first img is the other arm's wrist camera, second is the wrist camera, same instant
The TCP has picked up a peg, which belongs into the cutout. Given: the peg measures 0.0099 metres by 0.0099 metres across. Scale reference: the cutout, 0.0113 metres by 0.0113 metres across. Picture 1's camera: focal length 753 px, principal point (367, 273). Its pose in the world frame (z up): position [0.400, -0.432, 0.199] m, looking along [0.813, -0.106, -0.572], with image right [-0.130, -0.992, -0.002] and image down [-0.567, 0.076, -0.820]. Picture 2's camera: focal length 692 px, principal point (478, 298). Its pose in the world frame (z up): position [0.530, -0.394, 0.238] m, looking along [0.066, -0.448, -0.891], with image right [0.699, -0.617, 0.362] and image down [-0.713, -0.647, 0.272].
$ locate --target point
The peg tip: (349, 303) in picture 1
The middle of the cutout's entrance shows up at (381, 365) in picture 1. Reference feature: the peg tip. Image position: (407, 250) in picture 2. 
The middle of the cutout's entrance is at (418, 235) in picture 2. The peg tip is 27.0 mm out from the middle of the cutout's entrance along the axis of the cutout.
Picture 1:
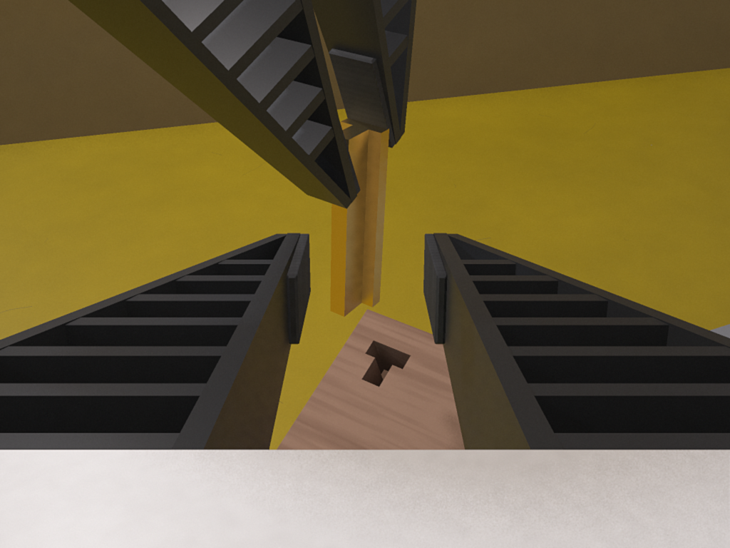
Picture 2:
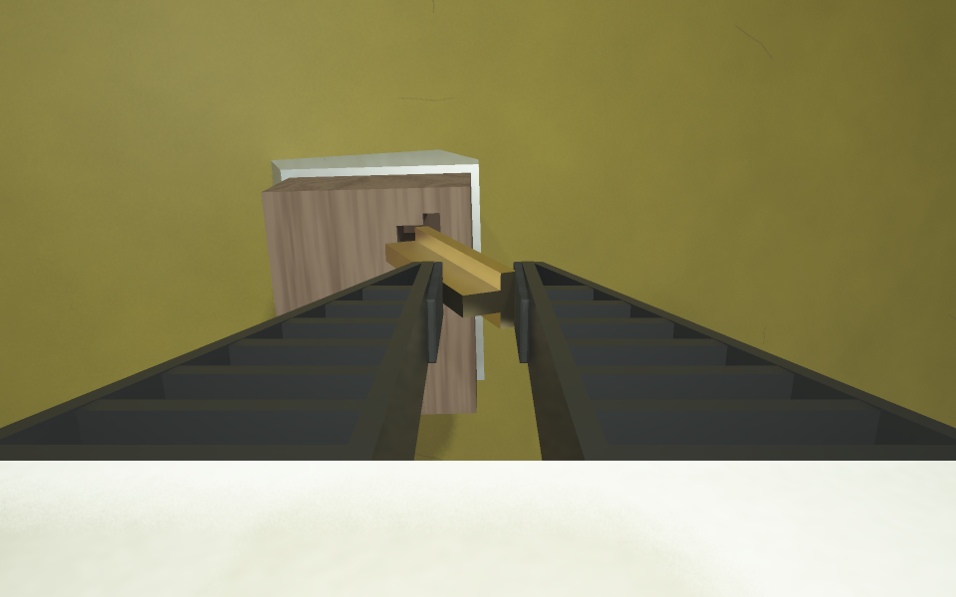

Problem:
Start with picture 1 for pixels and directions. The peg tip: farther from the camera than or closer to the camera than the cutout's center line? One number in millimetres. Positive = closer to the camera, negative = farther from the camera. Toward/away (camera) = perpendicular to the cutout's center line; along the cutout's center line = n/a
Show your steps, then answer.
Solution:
Picture 1: leading end at (349, 303), cutout at (381, 365)
Picture 2: leading end at (407, 250), cutout at (418, 235)
Let g be the gap along the axis, d the offset away from picture 1's camera, and s the offset to the right in picture 1
s ≈ -1.9 mm
In picture 1 it looks 15.6 mm out along the axis: 0.52 g + 0.85 d + 0.01 s = 15.6
In picture 2 it looks 4.0 mm out along the axis: 0.23 g - 0.92 d + 0.32 s = 4.0
Solving: g = 27.1 mm, d = 1.8 mm
So: -1.8

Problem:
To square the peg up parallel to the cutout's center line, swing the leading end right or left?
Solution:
Right

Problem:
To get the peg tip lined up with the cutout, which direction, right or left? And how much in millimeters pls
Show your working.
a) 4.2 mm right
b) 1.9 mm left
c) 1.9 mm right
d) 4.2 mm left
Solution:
Leading end at (349, 303), cutout at (381, 365)
Gap along the axis ≈ 27.0 mm
Pushed straight in, it lands at (372, 362)
Its miss has a component of 7.5 px left
Scale that way ≈ 3.9 px/mm
Offset = 7.5 / 3.9 = 1.9 mm
So: c

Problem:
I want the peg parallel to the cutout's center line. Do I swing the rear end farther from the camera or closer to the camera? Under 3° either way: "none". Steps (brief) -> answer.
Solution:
If it were straight, the peg would be seen about 37° from end-on
It's seen about 55° from end-on
Its rear end leans 55 - 37 = 18° farther from the camera, so its leading end points closer to the camera
So: Closer
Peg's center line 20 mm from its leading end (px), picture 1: (352, 227)
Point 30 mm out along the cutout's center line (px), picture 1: (357, 299)
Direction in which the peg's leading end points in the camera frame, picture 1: [-0.04, 0.85, 0.53]
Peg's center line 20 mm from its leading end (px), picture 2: (441, 271)
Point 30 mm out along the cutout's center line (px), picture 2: (407, 265)
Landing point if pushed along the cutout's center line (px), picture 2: (417, 225)
